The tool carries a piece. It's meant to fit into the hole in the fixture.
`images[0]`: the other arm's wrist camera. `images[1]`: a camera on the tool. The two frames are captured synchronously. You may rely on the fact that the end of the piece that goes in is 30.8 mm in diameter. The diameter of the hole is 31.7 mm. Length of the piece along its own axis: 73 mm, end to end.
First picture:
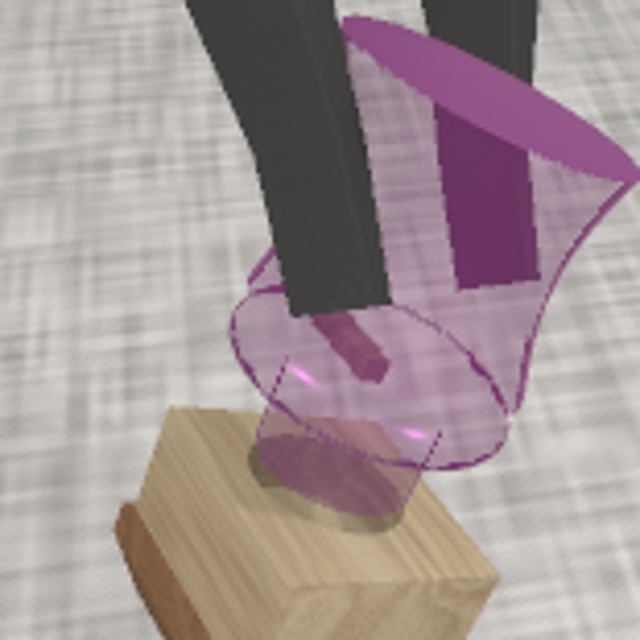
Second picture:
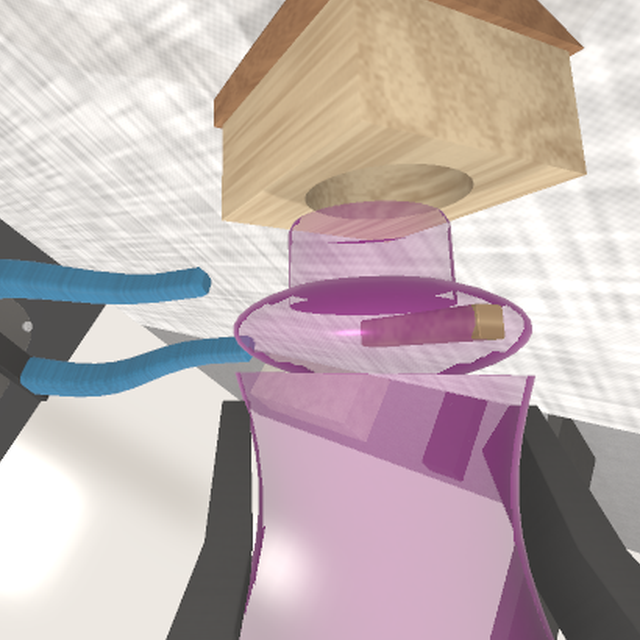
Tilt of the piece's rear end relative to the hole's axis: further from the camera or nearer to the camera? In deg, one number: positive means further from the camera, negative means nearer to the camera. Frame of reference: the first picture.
0

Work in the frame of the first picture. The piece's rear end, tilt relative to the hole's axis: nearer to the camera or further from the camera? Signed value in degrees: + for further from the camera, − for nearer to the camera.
0

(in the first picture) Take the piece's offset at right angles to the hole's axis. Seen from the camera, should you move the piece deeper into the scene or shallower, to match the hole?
Deeper

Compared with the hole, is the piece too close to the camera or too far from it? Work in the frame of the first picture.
Too close
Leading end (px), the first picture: x=332, y=467
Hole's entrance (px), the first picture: x=328, y=482
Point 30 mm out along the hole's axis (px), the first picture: x=386, y=350
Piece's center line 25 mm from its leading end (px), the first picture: x=383, y=355
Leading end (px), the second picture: x=365, y=225
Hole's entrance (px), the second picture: x=385, y=195
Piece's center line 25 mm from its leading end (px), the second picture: x=372, y=352
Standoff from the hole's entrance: 5.6 mm
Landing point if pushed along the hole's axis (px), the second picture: x=364, y=198
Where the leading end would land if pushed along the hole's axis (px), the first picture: x=322, y=491
